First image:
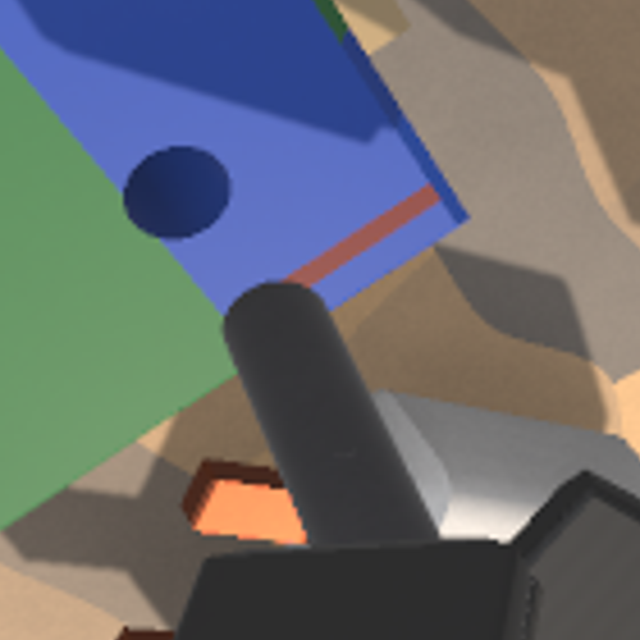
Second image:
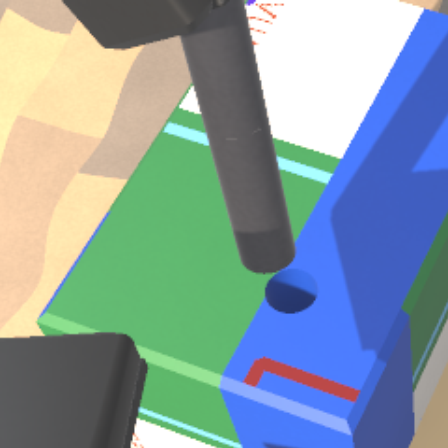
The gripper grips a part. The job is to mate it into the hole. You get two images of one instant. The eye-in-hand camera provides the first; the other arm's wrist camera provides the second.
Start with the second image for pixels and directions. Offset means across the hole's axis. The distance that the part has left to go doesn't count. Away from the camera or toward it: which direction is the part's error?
Toward the camera.
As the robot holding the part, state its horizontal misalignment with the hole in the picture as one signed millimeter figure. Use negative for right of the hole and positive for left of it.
+1.8 mm
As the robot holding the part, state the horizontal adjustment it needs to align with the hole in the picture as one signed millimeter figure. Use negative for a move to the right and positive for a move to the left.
-1.8 mm
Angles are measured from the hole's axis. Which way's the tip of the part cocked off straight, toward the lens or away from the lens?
Toward
